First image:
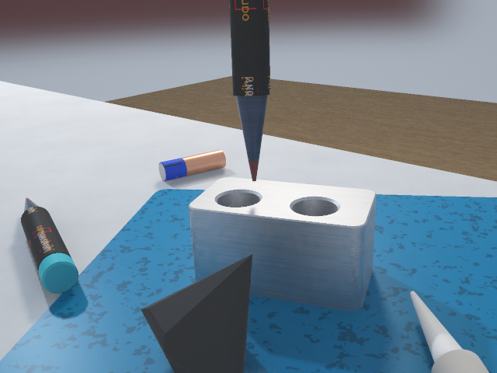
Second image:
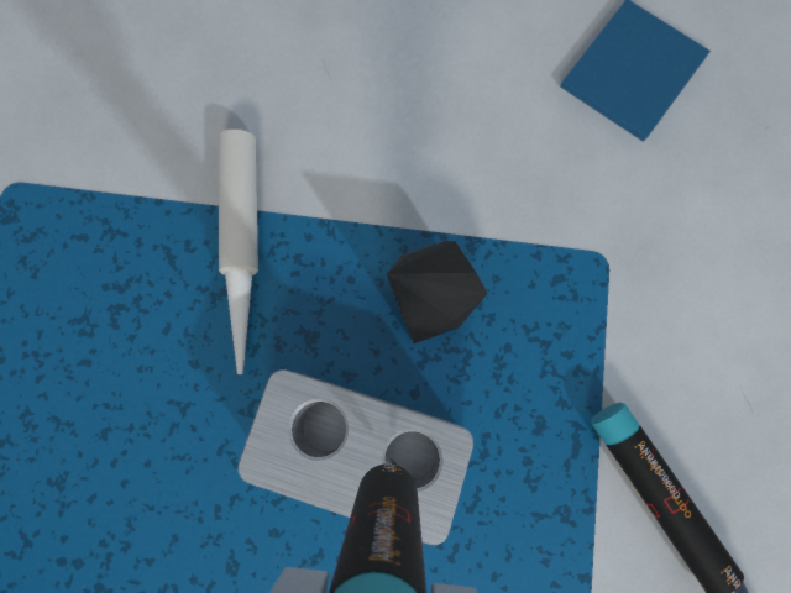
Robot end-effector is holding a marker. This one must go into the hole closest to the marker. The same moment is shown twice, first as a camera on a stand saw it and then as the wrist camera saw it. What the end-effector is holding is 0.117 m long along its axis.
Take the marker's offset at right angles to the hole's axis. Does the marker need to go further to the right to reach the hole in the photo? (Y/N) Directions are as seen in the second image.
Y
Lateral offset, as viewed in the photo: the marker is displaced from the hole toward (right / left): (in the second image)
Left
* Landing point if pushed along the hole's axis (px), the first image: (254, 198)
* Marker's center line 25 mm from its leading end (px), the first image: (252, 125)
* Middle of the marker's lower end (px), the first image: (254, 181)
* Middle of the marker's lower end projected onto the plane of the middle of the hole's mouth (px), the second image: (391, 458)
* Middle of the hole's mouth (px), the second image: (412, 460)
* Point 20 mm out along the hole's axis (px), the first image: (236, 156)
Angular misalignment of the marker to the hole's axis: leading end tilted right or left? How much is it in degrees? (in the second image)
0°
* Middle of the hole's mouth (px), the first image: (238, 197)
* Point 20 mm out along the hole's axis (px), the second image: (413, 467)
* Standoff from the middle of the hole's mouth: 8.4 mm
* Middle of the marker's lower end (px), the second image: (390, 460)
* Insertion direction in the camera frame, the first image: [0.04, 0.93, 0.36]
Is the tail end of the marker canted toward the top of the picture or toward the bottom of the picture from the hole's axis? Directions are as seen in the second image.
Down
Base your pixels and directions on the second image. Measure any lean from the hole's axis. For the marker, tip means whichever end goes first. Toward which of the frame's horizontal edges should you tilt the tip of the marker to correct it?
Toward the bottom edge
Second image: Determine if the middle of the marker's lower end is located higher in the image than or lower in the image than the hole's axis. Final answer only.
Higher
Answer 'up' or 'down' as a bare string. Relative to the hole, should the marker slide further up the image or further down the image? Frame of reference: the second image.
down
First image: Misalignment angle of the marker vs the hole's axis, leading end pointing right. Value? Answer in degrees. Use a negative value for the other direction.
-1
